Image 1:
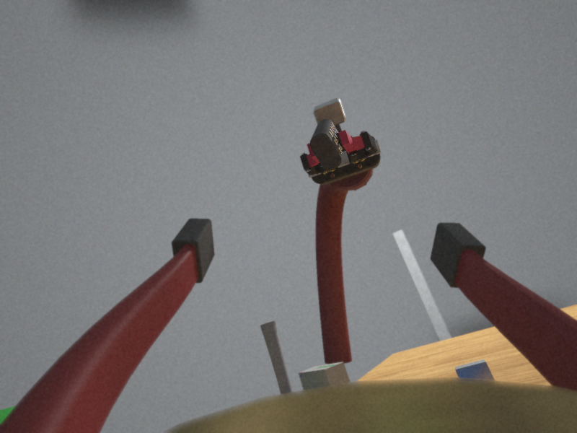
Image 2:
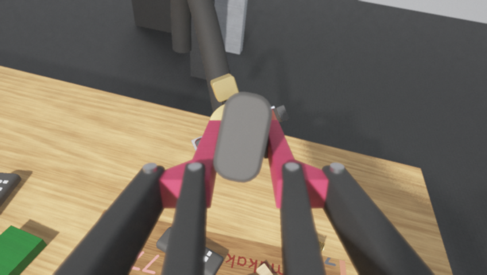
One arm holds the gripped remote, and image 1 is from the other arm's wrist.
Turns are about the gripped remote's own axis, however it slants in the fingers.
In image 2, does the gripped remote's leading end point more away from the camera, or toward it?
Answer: Away
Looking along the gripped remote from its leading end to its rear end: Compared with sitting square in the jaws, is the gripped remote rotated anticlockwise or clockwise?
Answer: Anticlockwise
